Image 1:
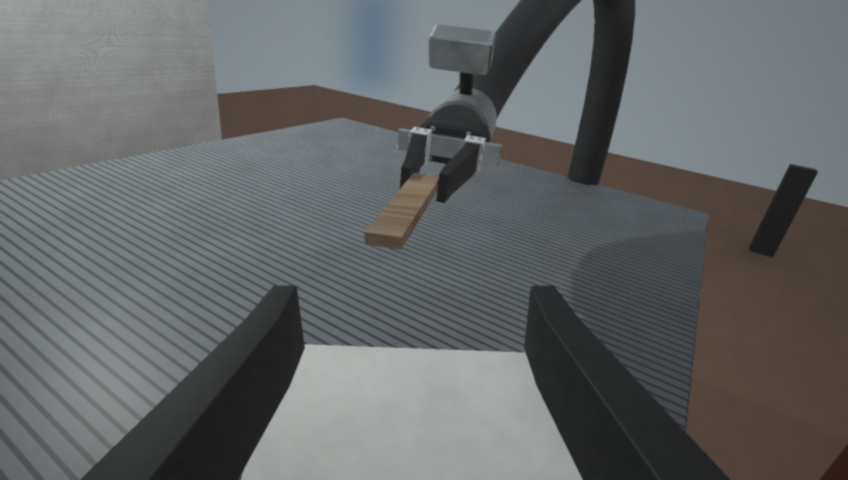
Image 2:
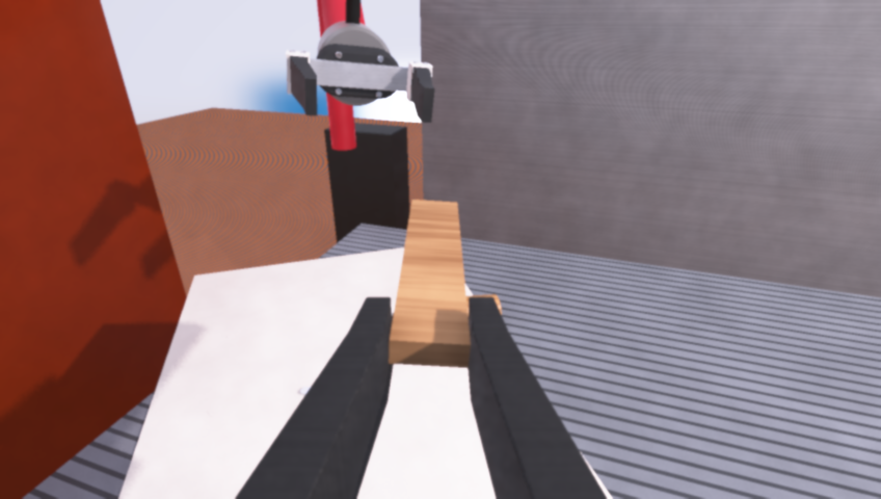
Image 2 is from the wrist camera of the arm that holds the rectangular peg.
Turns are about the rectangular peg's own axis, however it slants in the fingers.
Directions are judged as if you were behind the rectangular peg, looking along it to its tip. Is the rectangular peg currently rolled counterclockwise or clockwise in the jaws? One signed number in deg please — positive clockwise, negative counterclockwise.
+4

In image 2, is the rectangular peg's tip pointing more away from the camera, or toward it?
away

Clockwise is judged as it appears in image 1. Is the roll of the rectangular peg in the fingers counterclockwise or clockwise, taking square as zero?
counterclockwise

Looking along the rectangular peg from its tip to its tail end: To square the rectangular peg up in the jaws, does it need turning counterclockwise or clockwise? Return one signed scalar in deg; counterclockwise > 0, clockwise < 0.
-4
